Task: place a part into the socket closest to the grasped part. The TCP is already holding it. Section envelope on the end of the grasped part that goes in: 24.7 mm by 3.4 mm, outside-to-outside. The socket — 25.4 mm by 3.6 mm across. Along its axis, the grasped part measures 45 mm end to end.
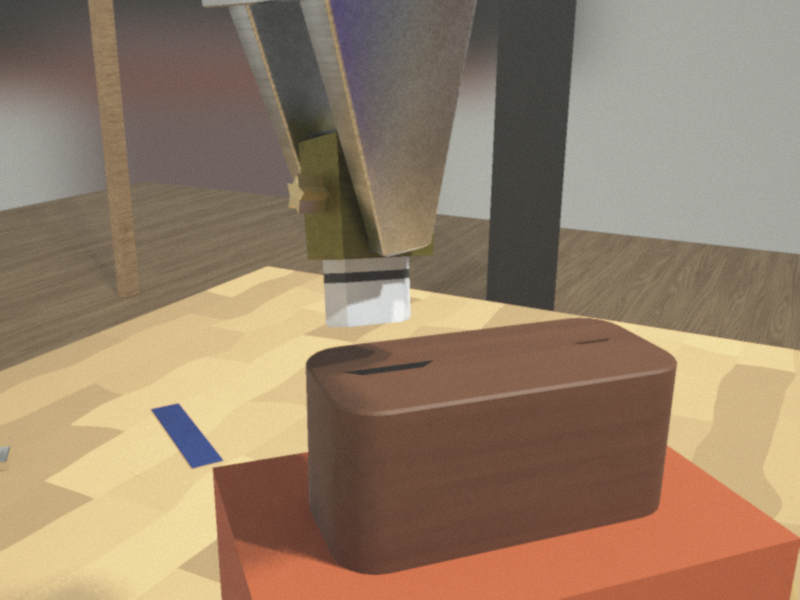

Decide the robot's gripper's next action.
Swing the part's back end 2.6 degrees right and 13.8 degrees towards the camera, pivoting on its leading end. Twist it 12.5 degrees clockwise, as seen from its back end. Shift the part 4.5 mm right. Then push it straight in.
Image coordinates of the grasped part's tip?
[373, 323]
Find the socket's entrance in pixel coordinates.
[391, 368]
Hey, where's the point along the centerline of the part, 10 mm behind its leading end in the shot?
[371, 283]
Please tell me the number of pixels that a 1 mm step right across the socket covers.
3.9
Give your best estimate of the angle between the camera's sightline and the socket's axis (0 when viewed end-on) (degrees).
67.4 degrees
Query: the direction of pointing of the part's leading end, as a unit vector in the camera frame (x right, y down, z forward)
[0.04, 1.00, 0.07]
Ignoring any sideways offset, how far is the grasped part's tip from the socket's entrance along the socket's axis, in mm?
12.1 mm
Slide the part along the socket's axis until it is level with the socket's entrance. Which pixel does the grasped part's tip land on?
[373, 368]
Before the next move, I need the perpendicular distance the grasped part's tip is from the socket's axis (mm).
4.5 mm
